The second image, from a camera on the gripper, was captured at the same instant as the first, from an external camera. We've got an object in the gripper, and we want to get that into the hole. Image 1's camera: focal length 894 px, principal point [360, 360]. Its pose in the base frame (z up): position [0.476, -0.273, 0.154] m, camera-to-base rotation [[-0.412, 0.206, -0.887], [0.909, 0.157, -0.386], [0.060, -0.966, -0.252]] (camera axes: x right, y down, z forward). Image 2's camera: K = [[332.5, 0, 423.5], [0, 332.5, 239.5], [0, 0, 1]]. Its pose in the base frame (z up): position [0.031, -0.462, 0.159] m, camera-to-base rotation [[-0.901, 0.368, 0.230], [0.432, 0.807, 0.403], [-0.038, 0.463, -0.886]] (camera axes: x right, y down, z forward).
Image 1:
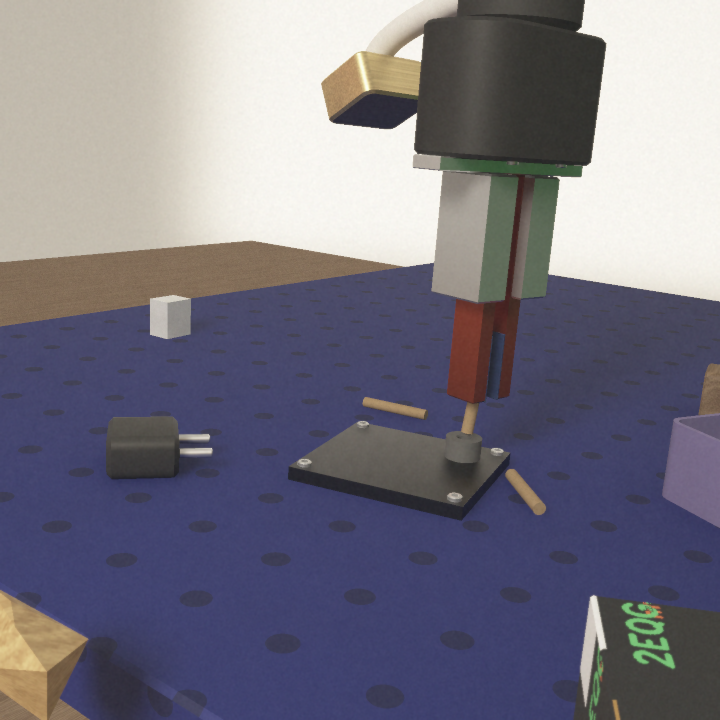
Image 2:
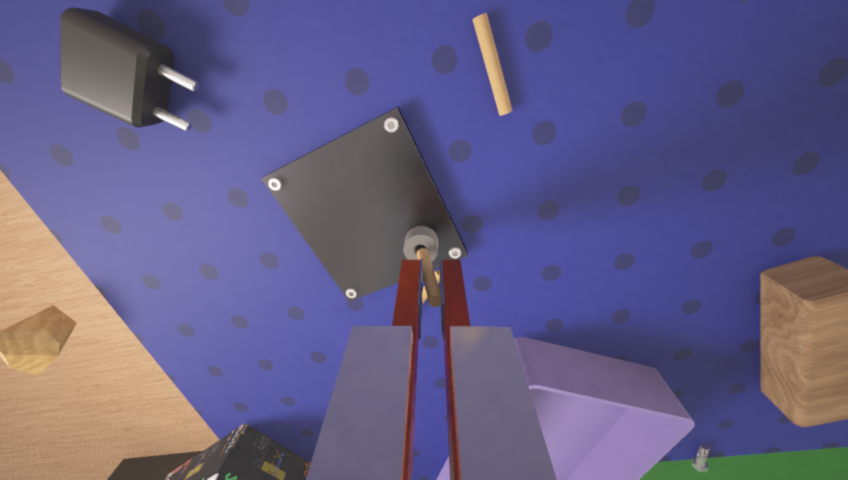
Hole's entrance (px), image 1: [464, 437]
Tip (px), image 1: [467, 432]
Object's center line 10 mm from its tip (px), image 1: [471, 412]
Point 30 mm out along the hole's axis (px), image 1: [469, 378]
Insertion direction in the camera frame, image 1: [-0.06, 0.97, 0.25]
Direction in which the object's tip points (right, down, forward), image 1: [-0.19, 0.97, 0.13]
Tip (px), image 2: [422, 253]
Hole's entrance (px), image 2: [420, 250]
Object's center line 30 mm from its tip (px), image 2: [432, 287]
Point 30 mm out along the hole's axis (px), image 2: [417, 284]
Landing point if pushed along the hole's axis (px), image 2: [422, 251]
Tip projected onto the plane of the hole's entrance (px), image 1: [466, 437]

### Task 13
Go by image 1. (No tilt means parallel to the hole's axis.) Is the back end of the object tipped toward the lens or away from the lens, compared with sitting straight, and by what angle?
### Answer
Away from the lens, 7.9°

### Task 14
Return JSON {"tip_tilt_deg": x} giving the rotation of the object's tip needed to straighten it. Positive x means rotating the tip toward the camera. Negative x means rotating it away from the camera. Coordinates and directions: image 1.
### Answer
{"tip_tilt_deg": -7.9}

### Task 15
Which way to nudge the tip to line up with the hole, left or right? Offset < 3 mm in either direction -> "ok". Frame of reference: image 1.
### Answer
ok

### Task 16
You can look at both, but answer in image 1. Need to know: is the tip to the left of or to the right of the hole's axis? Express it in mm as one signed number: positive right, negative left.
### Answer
+1.2

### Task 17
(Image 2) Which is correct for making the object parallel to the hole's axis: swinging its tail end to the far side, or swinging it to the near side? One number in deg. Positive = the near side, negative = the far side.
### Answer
-1.3
